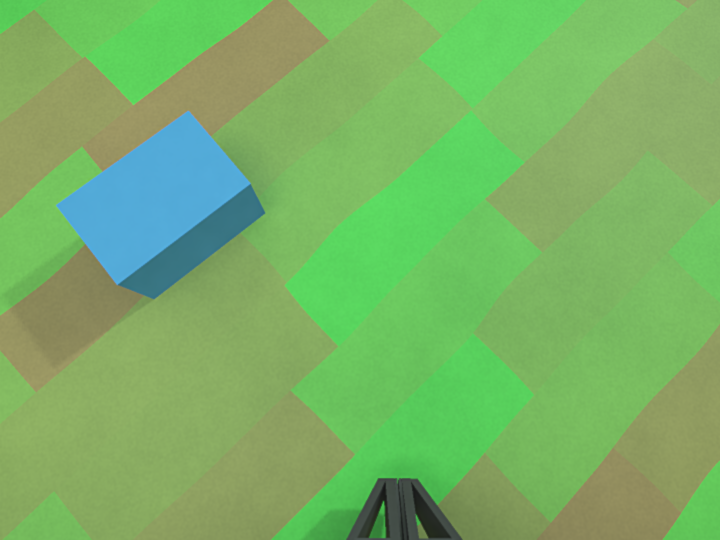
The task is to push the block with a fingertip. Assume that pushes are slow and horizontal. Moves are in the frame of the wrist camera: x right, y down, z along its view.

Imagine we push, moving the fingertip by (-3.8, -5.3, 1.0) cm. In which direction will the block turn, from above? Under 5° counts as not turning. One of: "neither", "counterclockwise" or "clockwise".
counterclockwise
